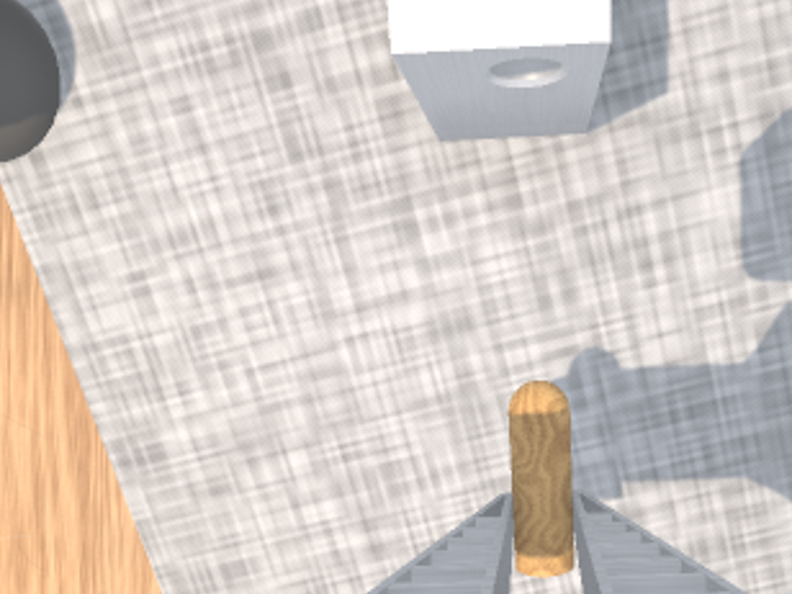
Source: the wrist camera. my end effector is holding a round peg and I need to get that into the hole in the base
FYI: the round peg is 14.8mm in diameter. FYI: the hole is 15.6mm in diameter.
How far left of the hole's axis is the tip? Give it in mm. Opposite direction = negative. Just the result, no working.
0

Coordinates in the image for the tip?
(538, 380)

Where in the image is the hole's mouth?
(525, 73)

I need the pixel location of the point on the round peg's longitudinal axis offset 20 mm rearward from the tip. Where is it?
(541, 463)

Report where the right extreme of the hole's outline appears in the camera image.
(561, 71)

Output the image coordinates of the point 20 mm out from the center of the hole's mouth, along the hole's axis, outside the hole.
(529, 172)

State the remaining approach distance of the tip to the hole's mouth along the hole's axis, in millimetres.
66 mm

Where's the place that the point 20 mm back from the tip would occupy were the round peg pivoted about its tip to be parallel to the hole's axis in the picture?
(541, 463)
